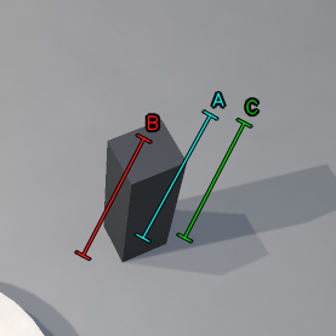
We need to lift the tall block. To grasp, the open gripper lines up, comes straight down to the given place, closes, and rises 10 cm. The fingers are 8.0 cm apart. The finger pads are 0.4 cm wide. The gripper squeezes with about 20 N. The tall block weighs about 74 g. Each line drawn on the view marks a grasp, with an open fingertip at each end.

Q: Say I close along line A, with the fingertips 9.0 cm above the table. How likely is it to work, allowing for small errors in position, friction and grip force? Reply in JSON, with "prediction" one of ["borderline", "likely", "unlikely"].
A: {"prediction": "unlikely"}
